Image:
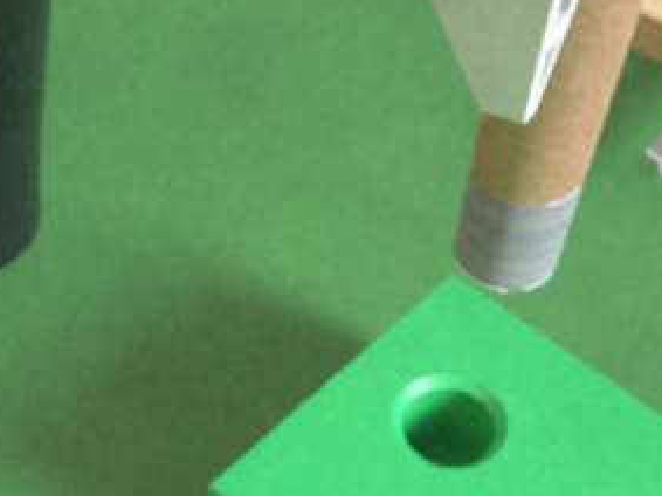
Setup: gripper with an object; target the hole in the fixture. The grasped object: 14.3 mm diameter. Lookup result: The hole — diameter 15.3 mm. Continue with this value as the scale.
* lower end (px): (504, 251)
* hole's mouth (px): (449, 420)
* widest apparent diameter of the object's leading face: 105 px
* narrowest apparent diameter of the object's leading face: 80 px
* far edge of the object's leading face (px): (514, 213)
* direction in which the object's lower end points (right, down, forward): [-0.01, 0.48, 0.88]
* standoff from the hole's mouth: 34.5 mm
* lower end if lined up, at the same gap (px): (487, 275)
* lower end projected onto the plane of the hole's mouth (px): (464, 399)
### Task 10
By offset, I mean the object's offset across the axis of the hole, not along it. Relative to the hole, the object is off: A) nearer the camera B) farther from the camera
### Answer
B
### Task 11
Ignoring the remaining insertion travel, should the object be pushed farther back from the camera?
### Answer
No.
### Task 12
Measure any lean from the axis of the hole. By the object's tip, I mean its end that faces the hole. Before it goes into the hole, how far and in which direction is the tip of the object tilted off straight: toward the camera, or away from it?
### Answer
3° away from the camera
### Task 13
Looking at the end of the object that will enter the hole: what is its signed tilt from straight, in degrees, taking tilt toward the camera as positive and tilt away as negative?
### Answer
-3°
